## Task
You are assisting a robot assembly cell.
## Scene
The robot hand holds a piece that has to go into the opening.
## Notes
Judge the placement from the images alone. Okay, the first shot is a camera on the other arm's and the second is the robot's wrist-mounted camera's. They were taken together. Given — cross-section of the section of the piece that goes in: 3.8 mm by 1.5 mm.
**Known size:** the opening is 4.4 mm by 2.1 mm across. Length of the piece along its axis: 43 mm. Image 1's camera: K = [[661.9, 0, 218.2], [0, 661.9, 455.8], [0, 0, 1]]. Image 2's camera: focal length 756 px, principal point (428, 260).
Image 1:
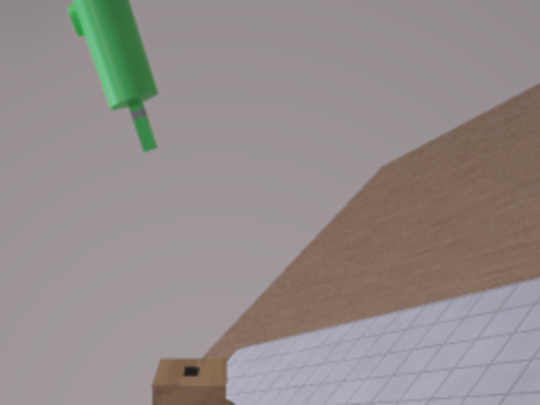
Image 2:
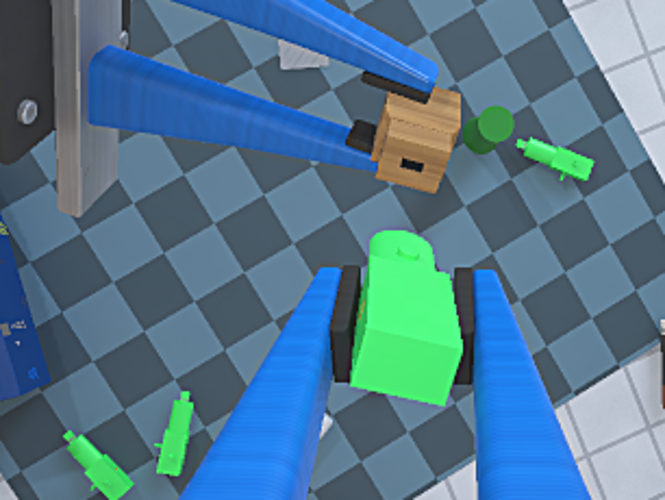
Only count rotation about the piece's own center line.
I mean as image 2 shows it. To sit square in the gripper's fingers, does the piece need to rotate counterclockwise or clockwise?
Counterclockwise

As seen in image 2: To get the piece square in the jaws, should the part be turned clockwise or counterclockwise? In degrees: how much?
Counterclockwise, 16°
